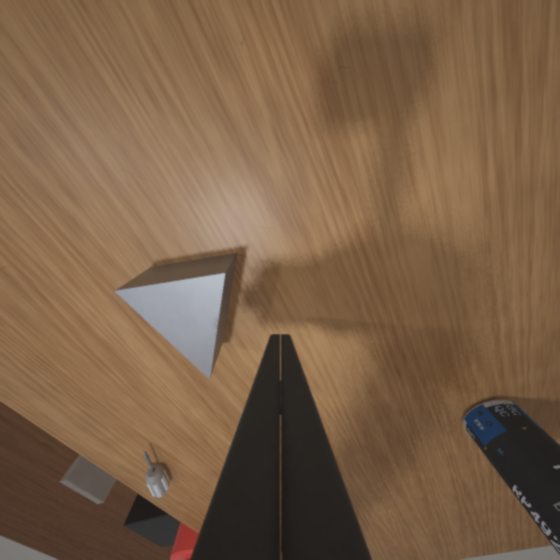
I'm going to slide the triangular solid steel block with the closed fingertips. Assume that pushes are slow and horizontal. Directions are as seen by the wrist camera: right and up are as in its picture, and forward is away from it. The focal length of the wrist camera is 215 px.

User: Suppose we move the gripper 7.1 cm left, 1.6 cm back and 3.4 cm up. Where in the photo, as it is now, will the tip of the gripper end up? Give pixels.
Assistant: (160, 284)

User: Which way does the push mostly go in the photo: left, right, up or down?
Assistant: left

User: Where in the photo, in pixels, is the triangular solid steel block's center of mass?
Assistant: (195, 303)

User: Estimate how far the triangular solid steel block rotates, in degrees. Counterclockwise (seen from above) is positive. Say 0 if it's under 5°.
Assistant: 50
